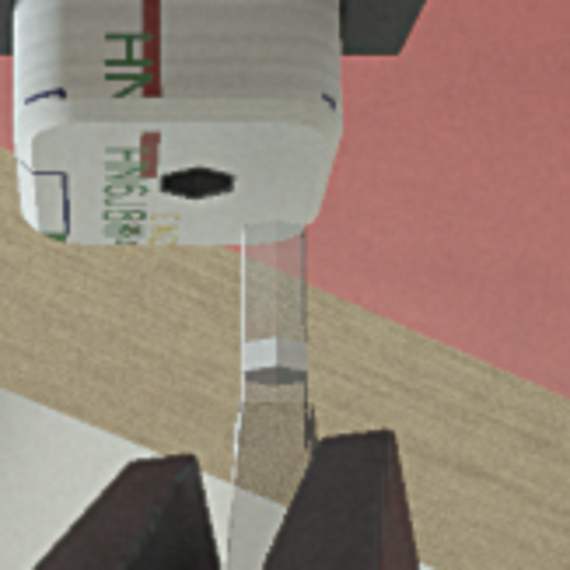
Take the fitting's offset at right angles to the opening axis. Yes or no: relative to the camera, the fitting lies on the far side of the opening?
Yes
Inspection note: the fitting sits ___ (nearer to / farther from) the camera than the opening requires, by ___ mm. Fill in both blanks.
Farther from, 1.3 mm
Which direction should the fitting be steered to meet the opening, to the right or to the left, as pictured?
It should be steered to the left.
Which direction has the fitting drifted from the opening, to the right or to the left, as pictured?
It has drifted to the right.
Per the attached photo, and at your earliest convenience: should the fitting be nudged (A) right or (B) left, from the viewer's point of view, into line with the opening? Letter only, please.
B
